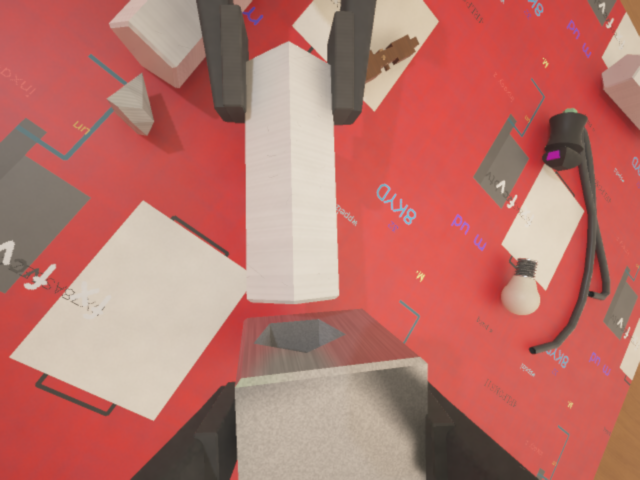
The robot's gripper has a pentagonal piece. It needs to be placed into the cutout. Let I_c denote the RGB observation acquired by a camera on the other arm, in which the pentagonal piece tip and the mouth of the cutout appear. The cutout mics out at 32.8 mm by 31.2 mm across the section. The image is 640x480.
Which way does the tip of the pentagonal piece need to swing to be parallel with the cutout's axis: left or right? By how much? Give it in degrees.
0°
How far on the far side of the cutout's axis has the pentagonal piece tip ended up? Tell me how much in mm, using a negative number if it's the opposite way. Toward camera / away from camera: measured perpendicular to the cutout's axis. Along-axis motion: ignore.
1.5
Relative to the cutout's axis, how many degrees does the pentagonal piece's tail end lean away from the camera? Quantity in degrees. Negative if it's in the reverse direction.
9
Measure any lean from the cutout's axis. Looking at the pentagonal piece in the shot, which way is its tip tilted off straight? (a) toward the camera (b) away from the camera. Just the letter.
a
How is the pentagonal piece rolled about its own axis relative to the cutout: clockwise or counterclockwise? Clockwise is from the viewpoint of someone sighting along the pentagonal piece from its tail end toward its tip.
Clockwise
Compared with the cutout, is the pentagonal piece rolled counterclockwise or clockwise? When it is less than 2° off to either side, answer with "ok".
Clockwise
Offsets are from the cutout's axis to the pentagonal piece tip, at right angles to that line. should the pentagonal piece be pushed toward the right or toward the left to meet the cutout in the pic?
toward the right
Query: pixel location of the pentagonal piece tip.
x=293, y=299
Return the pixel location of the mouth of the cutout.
x=299, y=333
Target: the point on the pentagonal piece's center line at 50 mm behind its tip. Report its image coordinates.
x=290, y=167
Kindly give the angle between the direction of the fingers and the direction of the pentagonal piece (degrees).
10°
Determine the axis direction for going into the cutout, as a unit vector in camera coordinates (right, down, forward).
[0.02, 1.00, 0.07]
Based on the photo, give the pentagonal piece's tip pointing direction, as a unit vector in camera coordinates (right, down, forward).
[0.03, 1.00, -0.08]
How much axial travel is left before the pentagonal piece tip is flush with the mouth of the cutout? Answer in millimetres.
12.5 mm
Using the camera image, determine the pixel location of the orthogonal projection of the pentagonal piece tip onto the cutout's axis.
x=298, y=299
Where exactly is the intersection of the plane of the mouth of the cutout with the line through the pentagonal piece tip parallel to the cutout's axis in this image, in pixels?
x=294, y=332
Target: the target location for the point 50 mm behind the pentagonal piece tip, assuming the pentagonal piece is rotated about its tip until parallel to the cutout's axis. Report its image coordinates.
x=289, y=161
